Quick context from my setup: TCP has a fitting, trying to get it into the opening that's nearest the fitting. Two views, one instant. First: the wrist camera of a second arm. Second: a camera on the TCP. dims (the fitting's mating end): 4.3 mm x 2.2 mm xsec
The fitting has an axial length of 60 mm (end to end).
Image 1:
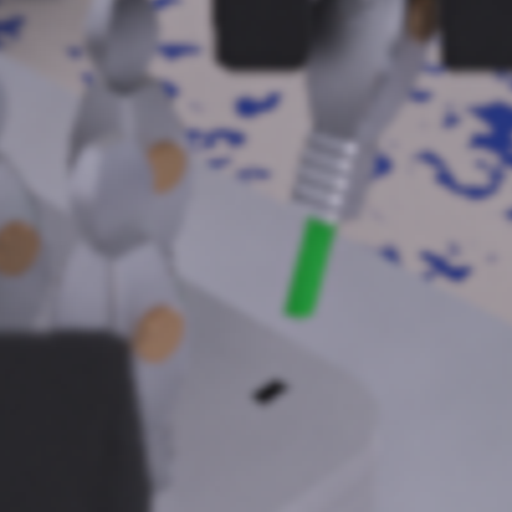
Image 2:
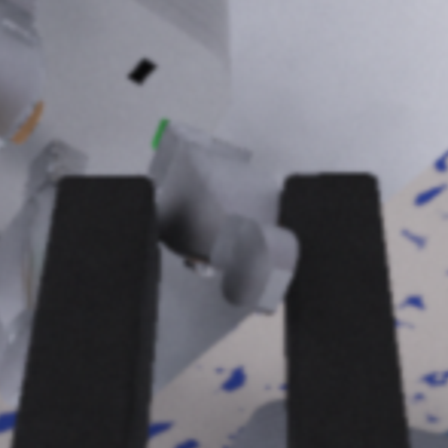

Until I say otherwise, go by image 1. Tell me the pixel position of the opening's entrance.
x=269, y=392
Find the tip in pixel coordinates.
x=297, y=315
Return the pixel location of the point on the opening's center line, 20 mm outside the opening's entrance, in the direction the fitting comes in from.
x=268, y=259
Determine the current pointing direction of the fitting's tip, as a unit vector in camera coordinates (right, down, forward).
[-0.26, 0.94, 0.23]
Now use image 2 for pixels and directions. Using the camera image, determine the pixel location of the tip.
x=163, y=133
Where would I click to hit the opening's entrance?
x=142, y=71
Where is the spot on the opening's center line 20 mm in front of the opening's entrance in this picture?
x=135, y=156
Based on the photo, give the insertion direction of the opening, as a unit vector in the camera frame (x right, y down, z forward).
[-0.04, -0.67, 0.74]
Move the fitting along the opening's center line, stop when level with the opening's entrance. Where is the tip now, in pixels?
x=165, y=79
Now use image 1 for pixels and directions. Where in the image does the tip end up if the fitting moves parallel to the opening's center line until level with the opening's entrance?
x=298, y=400
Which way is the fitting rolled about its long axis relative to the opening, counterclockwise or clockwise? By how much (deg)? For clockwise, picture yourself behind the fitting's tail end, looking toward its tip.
Unclear from this view: somewhere between 4° clockwise and 27° counterclockwise. I'd look again from closer, or from another side.
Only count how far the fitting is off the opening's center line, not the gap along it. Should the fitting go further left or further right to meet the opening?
left
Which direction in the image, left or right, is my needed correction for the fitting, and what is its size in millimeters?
Left, 3.4 mm
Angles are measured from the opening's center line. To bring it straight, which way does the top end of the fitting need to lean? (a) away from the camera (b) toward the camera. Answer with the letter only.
b
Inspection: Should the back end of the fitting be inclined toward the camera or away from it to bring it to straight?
The back end should be inclined 23° toward the camera.
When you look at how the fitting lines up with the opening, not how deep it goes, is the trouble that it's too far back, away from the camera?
No
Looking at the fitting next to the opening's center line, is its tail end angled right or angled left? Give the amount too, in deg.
14° right
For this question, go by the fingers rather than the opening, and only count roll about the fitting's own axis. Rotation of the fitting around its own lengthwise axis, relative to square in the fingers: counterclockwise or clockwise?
Clockwise
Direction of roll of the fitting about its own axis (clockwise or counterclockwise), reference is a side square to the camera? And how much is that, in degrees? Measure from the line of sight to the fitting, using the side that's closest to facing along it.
Hard to tell from this view: probably between 56° clockwise and 2° clockwise. I'd look again from closer, or from another side.
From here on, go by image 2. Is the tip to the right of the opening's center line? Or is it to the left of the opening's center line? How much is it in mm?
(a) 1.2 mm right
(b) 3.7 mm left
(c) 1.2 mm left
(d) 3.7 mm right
d
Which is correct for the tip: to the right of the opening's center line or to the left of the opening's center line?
Right
